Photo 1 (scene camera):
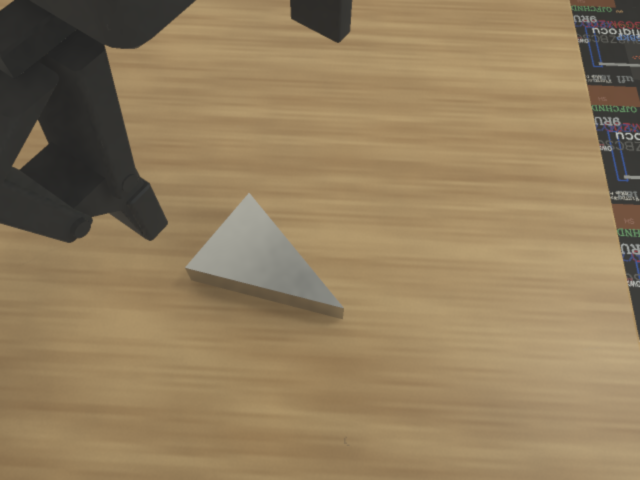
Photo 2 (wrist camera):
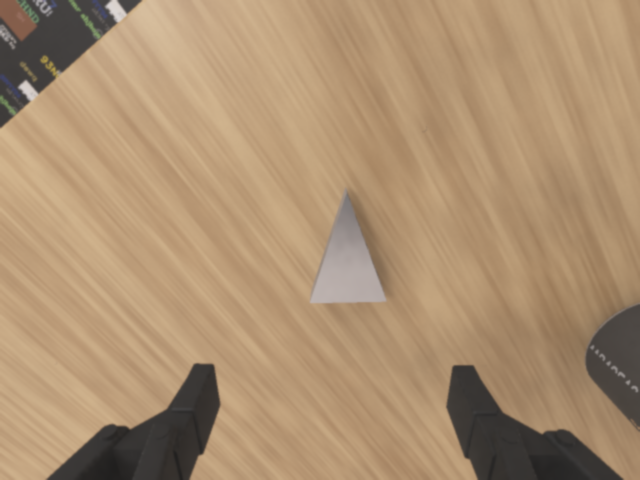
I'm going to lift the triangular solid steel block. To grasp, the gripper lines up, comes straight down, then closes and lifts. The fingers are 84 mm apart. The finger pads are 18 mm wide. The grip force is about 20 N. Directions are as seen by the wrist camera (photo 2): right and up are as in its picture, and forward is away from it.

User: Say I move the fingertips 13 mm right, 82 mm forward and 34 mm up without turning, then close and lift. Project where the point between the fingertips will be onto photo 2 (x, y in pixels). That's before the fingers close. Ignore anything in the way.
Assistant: (349, 272)

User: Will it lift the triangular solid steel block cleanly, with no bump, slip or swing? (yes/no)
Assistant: yes

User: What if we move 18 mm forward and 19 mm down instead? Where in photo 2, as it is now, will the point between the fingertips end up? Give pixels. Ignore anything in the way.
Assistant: (330, 415)

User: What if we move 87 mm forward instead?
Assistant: (327, 327)

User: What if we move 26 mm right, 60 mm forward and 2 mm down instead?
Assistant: (376, 343)

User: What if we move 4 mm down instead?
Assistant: (332, 397)
